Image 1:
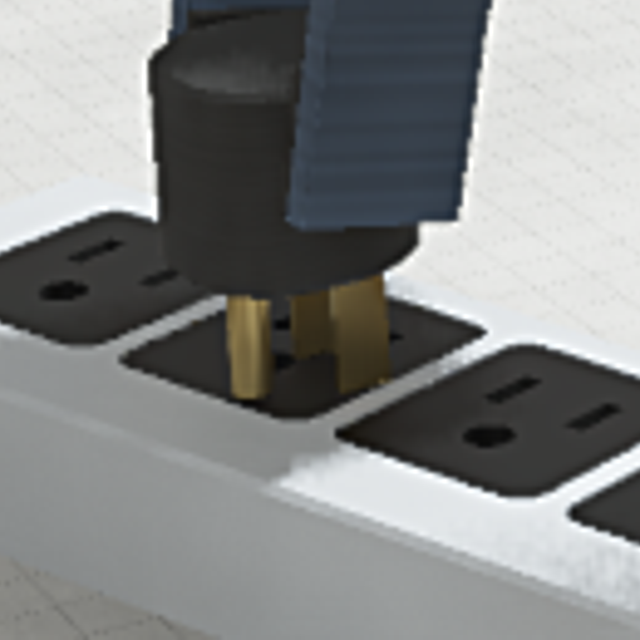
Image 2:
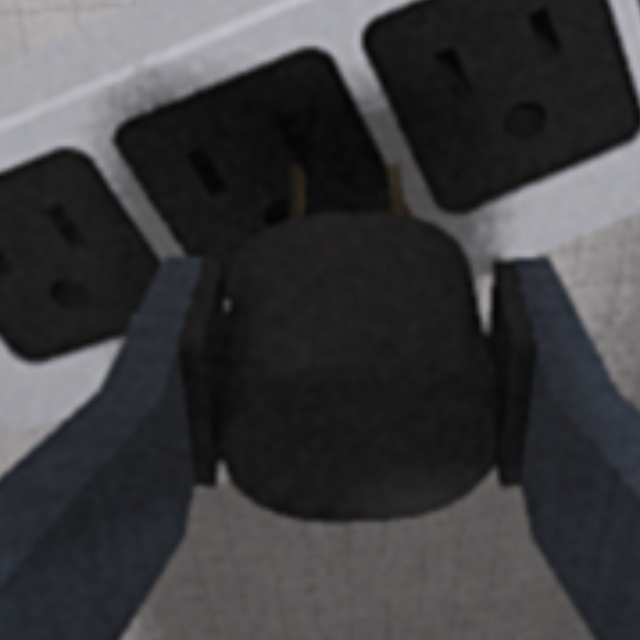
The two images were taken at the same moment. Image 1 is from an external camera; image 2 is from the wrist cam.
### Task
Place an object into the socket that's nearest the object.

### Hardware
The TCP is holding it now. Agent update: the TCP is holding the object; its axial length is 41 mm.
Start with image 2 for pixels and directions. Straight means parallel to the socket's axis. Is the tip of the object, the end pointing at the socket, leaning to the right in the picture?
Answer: Yes
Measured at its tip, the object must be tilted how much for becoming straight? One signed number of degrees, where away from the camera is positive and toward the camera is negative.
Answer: +2°
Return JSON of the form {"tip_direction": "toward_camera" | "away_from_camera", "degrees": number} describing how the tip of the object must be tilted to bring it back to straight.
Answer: {"tip_direction": "away_from_camera", "degrees": 2}
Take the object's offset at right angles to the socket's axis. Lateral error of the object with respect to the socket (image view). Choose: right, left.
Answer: Right
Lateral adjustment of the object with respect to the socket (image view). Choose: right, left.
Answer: Left
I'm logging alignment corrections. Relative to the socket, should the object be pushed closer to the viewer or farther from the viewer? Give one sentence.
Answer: It should be pushed closer to the viewer.
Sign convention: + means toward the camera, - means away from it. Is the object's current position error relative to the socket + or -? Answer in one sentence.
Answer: The error is -.
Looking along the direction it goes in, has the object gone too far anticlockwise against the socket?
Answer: No
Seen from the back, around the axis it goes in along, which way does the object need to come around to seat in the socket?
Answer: Counterclockwise
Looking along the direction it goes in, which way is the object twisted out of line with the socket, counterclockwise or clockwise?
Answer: It's twisted 22° clockwise out of line.
